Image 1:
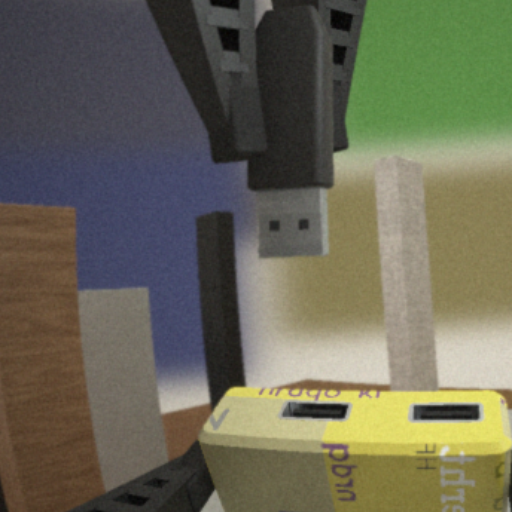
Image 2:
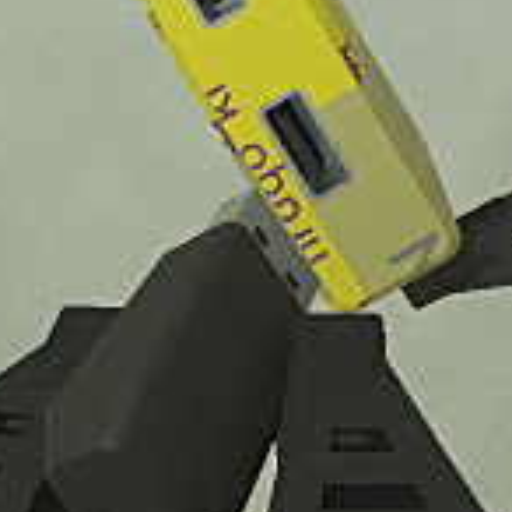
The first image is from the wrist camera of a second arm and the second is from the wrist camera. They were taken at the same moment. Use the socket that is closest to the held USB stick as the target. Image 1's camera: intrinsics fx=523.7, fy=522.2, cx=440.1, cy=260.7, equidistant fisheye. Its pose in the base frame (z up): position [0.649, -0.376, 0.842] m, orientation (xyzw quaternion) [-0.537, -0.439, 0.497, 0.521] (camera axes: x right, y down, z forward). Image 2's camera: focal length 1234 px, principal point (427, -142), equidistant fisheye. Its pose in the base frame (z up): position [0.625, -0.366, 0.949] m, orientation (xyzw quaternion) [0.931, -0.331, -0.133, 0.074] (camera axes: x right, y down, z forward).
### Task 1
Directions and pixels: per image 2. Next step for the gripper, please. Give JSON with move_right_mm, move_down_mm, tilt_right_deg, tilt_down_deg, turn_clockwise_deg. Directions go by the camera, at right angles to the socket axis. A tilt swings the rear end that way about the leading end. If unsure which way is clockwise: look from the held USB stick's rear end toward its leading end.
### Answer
{"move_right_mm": 3.2, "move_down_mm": -3.2, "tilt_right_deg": 12, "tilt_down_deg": -8, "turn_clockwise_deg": 2}

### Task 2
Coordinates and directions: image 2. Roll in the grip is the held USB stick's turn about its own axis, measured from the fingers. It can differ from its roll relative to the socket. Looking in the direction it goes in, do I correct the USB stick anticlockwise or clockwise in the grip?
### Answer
clockwise

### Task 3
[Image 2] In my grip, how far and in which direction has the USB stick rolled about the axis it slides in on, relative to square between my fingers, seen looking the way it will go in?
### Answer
31° counterclockwise
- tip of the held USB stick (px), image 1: (294, 257)
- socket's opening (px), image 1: (315, 410)
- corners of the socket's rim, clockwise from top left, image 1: (287, 402), (349, 404), (344, 419), (280, 416)
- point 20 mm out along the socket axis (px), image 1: (300, 317)
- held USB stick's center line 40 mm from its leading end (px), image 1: (291, 39)
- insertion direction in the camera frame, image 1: [0.03, 0.95, 0.32]
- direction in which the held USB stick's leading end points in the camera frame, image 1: [0.03, 1.00, 0.08]
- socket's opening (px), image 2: (306, 145)
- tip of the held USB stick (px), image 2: (271, 243)
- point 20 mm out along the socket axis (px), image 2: (304, 187)
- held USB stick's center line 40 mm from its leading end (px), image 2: (139, 470)
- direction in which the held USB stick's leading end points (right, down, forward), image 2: [0.12, -0.13, 0.98]
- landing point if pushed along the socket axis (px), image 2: (280, 171)
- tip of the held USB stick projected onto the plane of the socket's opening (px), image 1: (314, 398)
